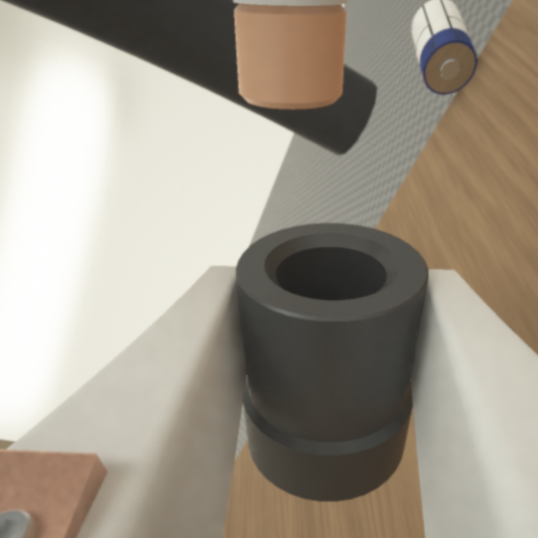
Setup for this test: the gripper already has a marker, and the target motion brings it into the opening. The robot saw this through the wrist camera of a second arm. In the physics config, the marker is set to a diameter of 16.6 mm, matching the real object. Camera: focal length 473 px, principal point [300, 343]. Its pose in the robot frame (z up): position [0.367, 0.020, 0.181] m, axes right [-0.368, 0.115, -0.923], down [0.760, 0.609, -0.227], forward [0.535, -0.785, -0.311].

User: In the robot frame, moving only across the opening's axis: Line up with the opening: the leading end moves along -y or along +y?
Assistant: +y
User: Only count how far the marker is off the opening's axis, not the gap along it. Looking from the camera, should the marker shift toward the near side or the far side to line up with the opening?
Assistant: Near side
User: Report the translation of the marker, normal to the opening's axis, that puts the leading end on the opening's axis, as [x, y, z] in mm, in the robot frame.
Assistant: [-1.6, 14.9, -4.6]
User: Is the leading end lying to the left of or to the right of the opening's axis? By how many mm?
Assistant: left, 7 mm
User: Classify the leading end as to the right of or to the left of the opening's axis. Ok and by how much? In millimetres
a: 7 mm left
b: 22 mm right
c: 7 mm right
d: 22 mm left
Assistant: a
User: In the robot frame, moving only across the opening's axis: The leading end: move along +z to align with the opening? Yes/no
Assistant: no
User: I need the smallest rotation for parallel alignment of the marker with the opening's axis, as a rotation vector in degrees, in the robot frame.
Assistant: [0, 1, -1]
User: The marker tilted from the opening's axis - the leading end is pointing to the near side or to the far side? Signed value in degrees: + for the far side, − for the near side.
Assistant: -1
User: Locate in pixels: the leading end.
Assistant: [290, 98]
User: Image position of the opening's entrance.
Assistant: [331, 263]
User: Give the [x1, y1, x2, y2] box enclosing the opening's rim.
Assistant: [275, 237, 387, 293]
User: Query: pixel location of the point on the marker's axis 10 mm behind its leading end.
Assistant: [290, 25]
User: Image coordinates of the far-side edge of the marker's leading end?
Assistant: [292, 90]
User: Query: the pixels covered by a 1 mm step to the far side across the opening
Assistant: 2.9
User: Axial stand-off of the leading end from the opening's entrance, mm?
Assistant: 23 mm
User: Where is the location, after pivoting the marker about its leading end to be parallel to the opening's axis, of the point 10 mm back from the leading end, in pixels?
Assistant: [289, 25]
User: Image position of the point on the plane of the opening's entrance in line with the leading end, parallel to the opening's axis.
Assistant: [293, 226]
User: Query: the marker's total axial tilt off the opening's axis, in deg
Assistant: 2°
